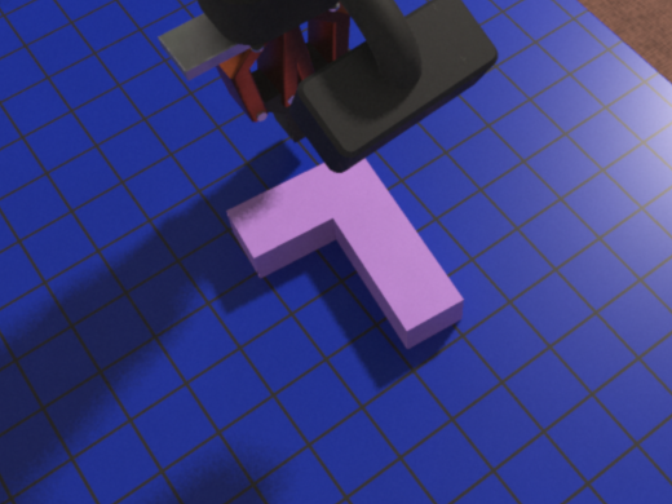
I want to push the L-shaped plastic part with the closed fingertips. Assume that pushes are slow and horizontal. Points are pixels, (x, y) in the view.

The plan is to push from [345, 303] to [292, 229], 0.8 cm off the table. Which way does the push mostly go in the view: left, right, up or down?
up

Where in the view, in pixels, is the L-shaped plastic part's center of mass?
[351, 238]

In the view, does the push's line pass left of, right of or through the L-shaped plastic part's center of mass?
Left of it

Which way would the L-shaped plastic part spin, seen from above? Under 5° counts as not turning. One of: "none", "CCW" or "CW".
CW
